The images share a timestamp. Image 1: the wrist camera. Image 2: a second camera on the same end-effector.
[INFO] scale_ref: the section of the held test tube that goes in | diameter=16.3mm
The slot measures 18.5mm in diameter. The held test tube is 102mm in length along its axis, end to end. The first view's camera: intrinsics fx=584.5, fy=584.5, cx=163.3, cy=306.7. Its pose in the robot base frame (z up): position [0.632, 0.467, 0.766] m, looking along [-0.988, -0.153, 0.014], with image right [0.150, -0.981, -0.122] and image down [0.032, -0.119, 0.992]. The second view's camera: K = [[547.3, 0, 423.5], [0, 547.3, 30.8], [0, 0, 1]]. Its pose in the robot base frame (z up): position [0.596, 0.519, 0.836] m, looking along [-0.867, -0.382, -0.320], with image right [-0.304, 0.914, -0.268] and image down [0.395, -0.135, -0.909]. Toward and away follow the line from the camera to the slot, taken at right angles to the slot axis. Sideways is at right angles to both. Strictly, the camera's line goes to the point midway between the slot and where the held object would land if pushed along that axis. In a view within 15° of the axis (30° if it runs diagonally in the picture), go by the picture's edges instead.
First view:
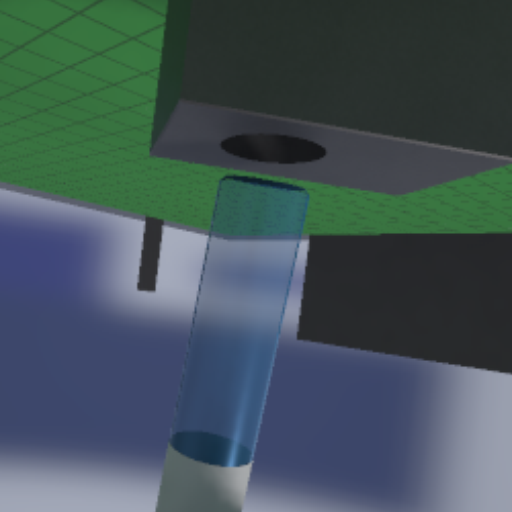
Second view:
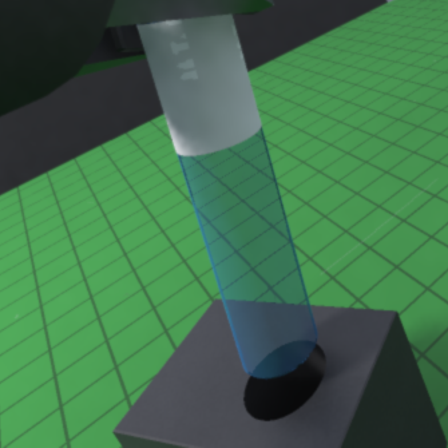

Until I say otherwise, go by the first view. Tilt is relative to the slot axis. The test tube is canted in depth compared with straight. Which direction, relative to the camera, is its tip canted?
Toward the camera

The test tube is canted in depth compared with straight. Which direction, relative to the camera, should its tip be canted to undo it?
Away from the camera

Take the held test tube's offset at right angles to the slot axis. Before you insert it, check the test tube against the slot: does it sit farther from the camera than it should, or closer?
Farther

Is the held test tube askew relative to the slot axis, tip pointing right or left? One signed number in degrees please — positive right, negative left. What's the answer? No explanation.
4

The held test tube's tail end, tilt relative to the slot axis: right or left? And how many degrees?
4° left

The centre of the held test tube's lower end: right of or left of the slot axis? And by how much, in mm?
0.6 mm left
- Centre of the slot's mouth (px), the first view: [272, 149]
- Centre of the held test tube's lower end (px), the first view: [265, 183]
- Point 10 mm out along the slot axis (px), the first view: [265, 206]
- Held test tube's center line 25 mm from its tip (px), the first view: [237, 318]
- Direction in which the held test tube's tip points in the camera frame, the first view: [0.18, -0.97, -0.14]
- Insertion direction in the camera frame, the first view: [0.12, -0.99, -0.01]
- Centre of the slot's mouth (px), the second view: [285, 377]
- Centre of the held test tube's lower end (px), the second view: [281, 350]
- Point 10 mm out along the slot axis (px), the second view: [268, 344]
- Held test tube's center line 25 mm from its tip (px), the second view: [252, 249]
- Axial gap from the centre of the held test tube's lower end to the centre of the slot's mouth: 5.5 mm
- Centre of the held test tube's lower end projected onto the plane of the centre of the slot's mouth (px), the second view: [290, 368]
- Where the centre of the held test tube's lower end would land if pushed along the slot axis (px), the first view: [268, 152]
